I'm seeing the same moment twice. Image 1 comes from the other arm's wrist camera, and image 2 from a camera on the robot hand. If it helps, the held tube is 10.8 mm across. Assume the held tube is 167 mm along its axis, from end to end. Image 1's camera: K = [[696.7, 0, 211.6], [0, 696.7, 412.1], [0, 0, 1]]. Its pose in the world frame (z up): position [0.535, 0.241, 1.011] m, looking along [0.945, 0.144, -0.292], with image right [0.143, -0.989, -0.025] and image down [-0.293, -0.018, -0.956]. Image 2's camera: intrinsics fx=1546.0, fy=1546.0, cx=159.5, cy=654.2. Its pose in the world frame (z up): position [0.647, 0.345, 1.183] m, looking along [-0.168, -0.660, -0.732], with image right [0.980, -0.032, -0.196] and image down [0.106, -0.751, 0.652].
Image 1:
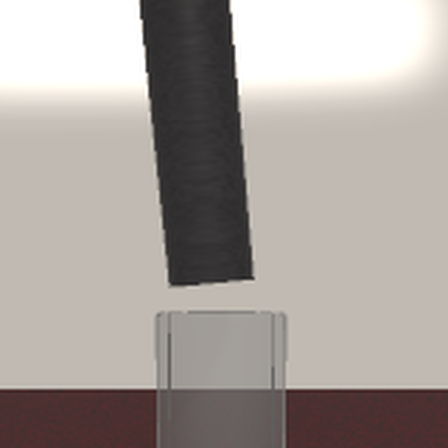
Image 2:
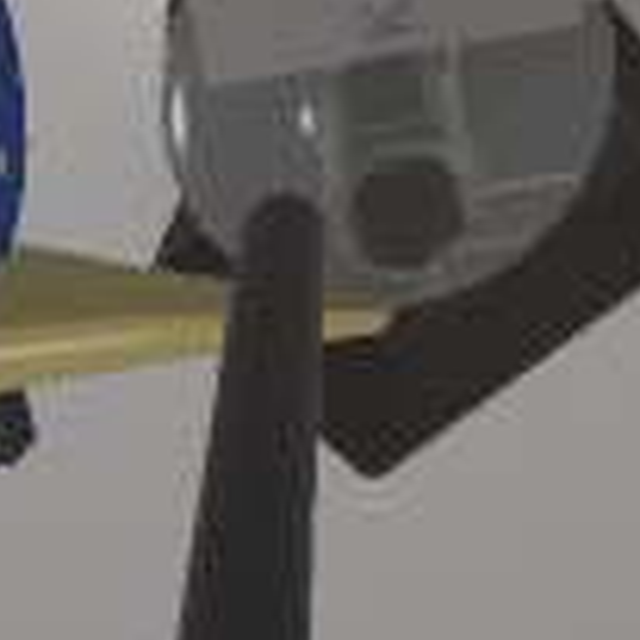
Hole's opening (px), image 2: [407, 214]
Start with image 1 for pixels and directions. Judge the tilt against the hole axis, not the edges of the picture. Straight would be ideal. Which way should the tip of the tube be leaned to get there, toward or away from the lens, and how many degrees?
Toward the lens, 3°
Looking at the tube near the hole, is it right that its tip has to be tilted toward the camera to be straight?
Yes
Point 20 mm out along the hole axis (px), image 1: [221, 174]
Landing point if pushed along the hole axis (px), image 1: [211, 310]
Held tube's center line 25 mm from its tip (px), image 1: [191, 72]
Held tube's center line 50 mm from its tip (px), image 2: [264, 420]
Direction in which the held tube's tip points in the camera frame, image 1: [0.10, 0.98, 0.18]
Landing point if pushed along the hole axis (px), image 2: [281, 223]
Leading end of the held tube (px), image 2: [282, 235]
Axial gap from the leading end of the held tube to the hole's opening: 0.34 cm
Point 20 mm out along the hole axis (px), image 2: [423, 290]
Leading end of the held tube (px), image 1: [211, 283]
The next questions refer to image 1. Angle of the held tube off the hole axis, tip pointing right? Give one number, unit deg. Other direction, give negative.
6
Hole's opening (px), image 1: [221, 312]
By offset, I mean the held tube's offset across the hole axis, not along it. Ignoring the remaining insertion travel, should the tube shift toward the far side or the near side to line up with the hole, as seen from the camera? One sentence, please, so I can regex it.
It should shift toward the far side.
